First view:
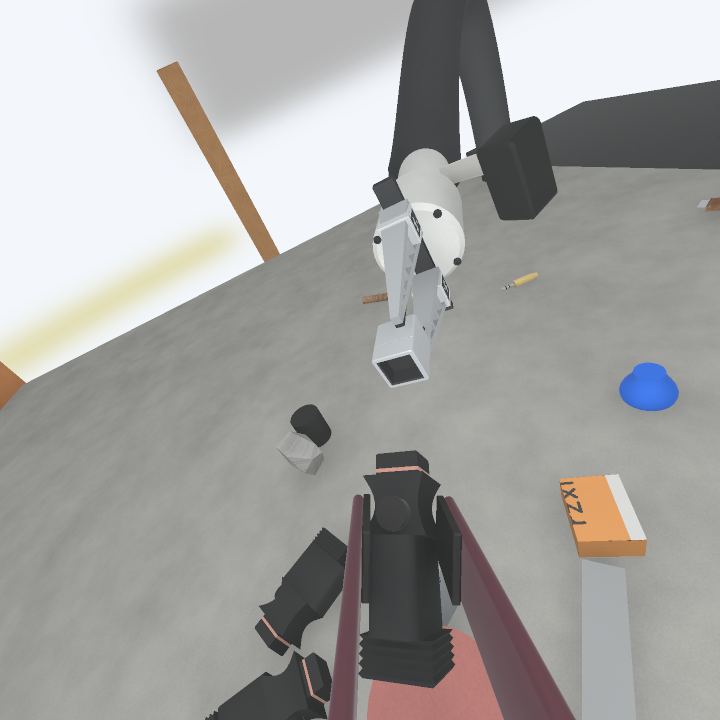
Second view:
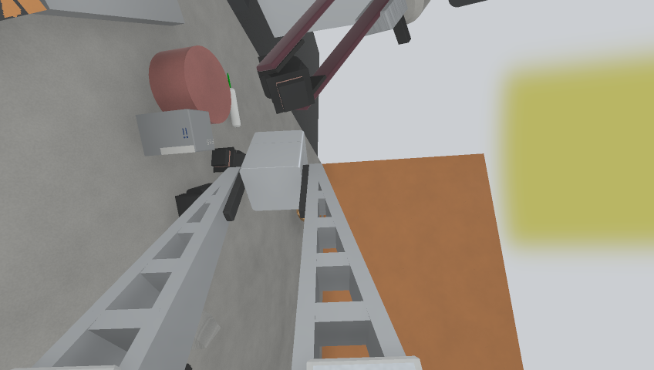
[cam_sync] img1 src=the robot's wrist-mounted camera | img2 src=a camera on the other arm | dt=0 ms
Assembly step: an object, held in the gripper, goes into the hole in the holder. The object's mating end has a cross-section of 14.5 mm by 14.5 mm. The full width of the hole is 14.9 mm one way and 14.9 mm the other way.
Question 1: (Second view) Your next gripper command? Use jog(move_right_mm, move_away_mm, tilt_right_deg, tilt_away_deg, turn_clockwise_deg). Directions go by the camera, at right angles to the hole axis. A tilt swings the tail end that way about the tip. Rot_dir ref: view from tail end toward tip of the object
jog(-0.1, 6.0, 15, -6, -6)
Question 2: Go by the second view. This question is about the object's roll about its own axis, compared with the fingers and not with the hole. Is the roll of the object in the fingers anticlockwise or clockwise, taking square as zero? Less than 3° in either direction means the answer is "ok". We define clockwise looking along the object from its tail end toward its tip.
Anticlockwise
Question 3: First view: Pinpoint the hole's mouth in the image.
(400, 370)
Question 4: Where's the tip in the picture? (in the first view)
(402, 456)
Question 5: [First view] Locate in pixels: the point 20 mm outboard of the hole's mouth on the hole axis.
(396, 407)
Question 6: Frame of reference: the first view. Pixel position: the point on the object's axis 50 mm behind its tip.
(408, 632)
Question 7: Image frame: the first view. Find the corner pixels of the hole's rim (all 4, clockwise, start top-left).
(377, 363), (409, 355), (422, 377), (392, 384)
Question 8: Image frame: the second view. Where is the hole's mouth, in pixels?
(282, 151)
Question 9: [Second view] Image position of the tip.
(294, 96)
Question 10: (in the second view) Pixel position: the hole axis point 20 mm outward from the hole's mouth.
(287, 128)
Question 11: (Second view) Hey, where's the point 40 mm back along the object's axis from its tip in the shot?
(282, 75)
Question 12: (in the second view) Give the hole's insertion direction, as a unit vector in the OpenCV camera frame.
[0.02, 0.66, -0.75]
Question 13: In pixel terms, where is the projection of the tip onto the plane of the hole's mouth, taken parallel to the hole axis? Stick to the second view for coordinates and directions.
(285, 139)
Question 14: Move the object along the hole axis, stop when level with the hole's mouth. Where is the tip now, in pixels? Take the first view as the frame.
(410, 364)
